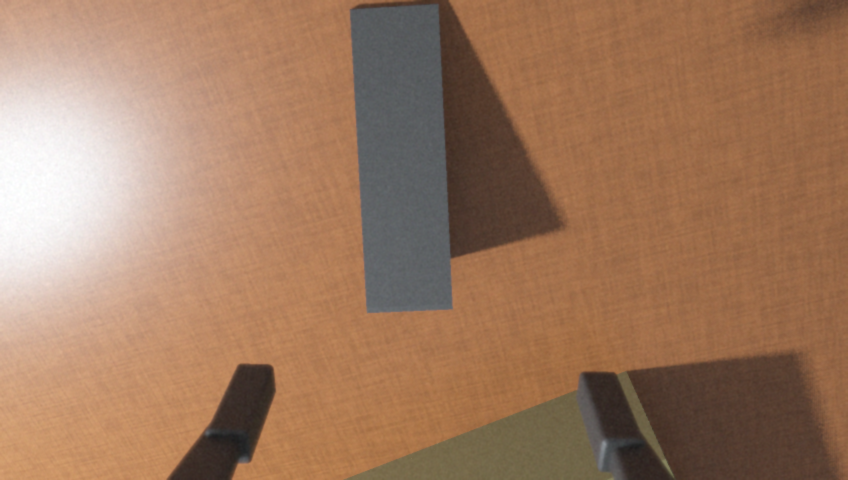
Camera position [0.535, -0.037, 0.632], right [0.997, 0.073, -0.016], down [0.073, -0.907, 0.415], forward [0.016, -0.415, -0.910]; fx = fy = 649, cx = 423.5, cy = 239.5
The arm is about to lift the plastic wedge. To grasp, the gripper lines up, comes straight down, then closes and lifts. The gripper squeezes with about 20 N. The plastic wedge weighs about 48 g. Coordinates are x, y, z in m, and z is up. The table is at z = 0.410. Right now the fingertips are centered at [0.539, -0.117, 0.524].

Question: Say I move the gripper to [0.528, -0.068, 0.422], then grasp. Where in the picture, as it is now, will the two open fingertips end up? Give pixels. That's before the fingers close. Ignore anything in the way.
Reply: [308, 48] and [502, 52]

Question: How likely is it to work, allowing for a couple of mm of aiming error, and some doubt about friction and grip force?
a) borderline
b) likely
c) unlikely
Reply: c

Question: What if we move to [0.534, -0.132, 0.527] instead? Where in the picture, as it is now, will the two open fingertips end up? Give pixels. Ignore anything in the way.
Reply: [251, 444] and [545, 451]
